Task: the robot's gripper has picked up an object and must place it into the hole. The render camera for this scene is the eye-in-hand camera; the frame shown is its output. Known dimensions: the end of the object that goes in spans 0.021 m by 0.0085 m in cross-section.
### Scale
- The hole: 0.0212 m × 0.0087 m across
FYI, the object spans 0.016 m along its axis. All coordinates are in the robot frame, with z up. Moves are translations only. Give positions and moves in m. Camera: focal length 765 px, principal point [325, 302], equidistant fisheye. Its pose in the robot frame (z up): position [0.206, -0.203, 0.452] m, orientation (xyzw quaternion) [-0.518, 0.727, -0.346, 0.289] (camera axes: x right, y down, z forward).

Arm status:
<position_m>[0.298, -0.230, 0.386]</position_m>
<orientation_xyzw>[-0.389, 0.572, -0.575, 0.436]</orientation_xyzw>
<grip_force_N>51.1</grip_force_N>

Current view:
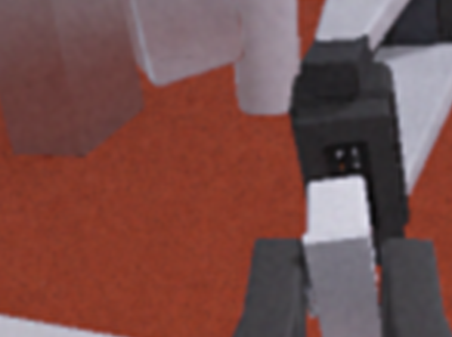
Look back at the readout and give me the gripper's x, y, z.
[0.298, -0.230, 0.386]
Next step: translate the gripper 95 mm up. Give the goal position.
[0.298, -0.230, 0.481]
